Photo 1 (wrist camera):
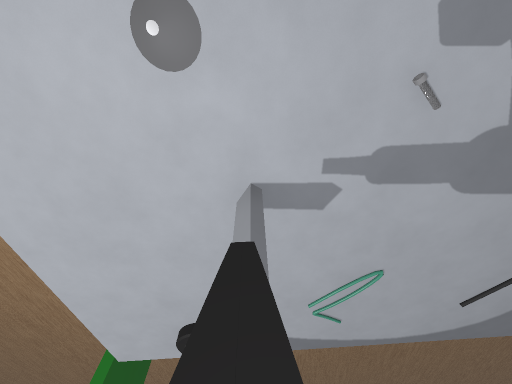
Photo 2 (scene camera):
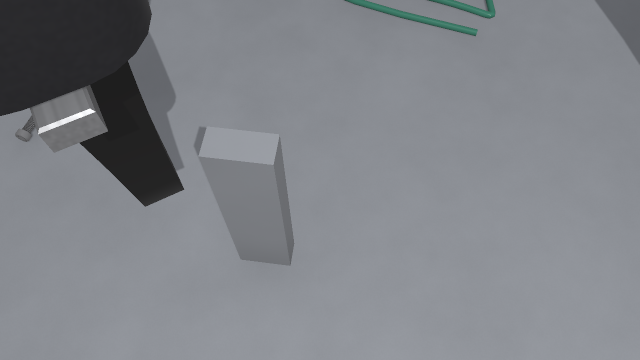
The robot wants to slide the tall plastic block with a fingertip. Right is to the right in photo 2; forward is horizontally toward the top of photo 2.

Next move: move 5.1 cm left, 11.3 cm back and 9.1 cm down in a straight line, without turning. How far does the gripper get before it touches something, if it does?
All the way
